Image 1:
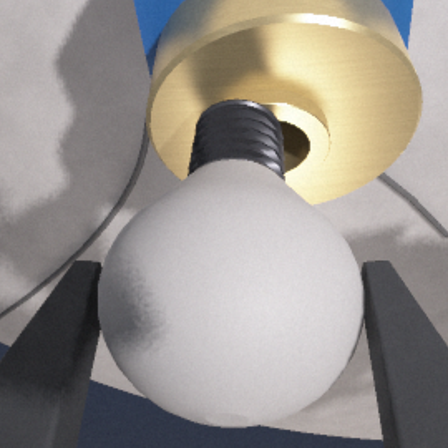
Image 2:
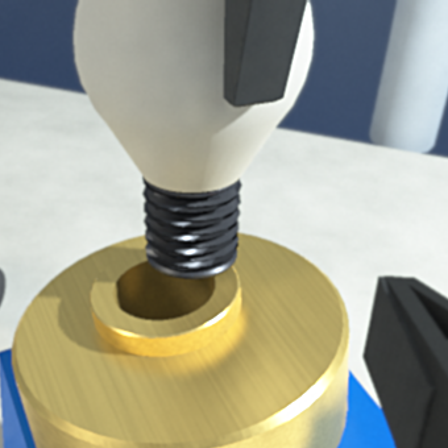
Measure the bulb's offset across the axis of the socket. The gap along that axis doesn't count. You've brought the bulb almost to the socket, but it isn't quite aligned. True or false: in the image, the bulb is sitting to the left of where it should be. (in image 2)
False
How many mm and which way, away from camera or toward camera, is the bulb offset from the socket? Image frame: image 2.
10 mm away from the camera.
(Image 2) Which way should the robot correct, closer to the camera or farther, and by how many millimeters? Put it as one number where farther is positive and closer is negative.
-10 mm
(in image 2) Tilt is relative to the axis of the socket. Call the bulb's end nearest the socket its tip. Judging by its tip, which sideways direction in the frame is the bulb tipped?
Left
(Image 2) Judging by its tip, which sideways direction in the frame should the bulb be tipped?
Right
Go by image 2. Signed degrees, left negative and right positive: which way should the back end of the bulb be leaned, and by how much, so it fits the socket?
-6°
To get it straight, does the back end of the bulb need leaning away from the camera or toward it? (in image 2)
Toward the camera
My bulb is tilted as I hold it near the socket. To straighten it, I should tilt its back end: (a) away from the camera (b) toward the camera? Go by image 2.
b
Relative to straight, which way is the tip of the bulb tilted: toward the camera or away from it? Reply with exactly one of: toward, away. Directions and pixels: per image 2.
toward
